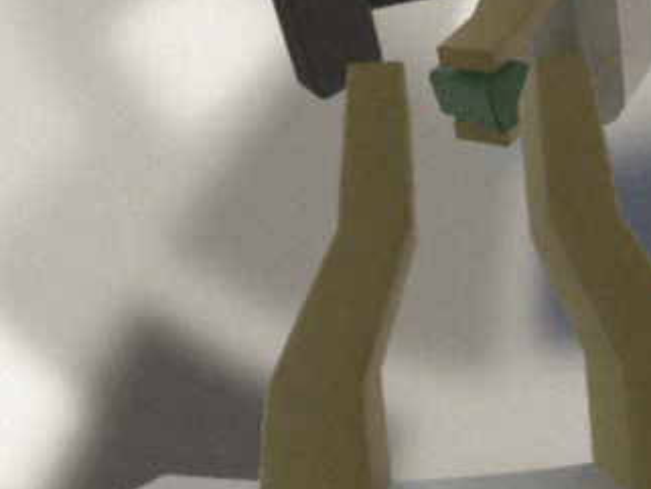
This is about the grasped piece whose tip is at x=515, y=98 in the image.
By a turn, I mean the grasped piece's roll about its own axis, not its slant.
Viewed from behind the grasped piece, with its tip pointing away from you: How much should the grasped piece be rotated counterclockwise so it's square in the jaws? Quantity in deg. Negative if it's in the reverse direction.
+7
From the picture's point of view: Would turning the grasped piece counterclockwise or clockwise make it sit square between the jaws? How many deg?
clockwise, 7 degrees
